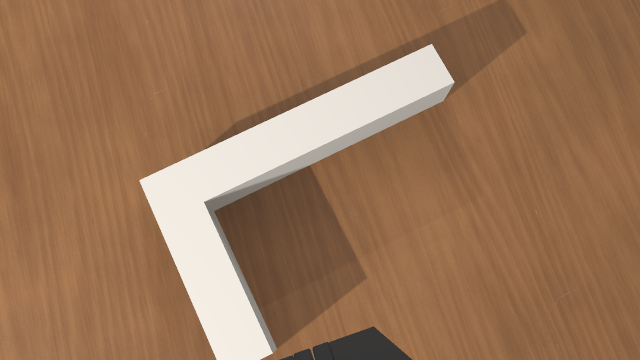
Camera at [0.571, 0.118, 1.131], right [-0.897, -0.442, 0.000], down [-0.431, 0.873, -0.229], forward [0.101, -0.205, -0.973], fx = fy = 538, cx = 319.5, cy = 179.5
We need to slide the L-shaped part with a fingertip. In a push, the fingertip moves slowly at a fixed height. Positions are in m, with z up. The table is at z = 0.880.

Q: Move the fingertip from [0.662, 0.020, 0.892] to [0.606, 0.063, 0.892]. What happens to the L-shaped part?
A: It slides, and turns clockwise by about 15° (seen from above).
